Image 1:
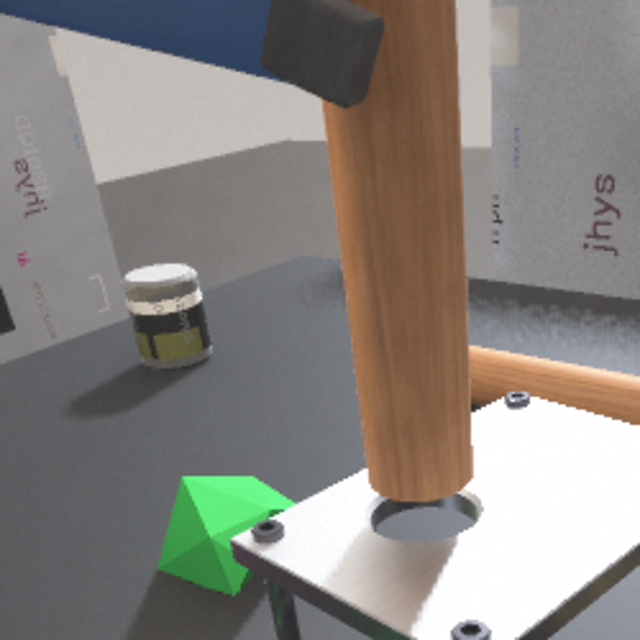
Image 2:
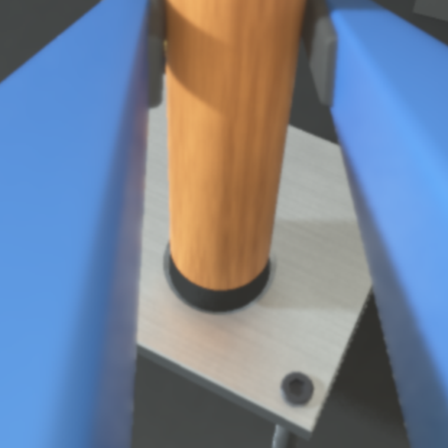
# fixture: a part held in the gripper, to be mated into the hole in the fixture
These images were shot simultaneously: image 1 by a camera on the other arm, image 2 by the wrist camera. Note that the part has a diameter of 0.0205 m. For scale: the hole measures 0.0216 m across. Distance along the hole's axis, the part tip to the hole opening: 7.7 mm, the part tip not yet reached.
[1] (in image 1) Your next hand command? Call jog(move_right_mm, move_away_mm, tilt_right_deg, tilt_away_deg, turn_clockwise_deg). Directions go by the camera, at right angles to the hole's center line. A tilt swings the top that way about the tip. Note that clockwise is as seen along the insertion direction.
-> jog(0.1, 0.0, 0, 0, 0)
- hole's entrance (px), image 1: (423, 510)
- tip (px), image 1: (421, 475)
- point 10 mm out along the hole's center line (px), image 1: (420, 465)
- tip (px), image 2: (220, 243)
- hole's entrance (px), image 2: (219, 261)
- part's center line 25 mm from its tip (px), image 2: (224, 175)
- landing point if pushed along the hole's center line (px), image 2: (219, 261)
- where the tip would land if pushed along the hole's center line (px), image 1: (423, 510)

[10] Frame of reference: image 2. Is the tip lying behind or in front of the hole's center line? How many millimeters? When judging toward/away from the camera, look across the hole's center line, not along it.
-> 0 mm
